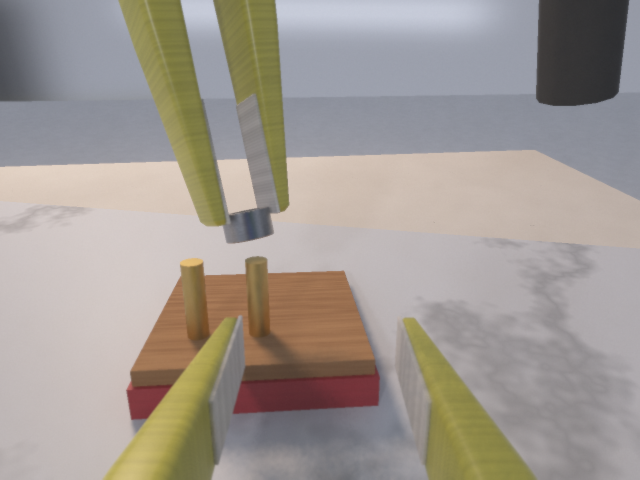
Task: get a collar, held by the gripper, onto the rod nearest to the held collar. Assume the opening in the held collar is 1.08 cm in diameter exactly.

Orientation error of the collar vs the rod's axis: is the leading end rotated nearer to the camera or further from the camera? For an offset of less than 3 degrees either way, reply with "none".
Nearer

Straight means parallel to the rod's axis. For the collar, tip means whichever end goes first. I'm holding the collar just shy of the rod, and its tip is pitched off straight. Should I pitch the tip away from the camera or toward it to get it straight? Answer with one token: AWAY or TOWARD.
AWAY

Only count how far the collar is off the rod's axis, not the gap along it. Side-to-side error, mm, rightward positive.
-1.5 mm

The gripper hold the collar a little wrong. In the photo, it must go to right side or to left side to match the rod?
Right side

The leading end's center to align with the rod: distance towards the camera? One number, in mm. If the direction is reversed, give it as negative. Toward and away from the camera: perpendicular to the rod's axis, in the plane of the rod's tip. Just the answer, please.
3.6

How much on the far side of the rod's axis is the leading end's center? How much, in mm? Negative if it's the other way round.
3.6

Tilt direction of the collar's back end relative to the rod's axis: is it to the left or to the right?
Left

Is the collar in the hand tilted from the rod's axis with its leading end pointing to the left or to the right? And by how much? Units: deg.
9 degrees right
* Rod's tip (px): [256, 260]
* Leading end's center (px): [250, 238]
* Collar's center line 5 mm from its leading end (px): [247, 224]
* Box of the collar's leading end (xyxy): [226, 232, 274, 243]
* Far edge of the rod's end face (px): [255, 256]
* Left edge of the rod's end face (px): [244, 260]
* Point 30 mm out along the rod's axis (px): [251, 173]
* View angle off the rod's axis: 69 degrees
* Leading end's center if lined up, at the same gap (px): [255, 241]
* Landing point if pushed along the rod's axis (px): [251, 256]
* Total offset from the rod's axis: 3.9 mm
